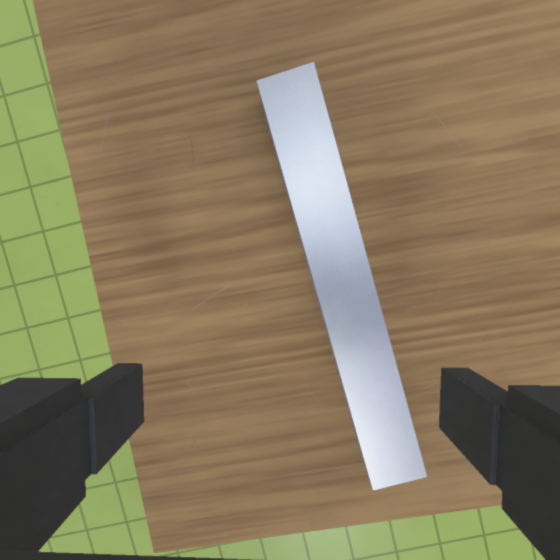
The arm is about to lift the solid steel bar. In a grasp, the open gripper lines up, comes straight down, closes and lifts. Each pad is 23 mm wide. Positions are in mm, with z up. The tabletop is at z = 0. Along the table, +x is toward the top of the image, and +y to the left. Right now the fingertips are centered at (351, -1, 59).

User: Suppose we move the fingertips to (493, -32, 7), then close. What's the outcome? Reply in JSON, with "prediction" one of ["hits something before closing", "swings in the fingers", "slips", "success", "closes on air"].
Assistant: {"prediction": "swings in the fingers"}
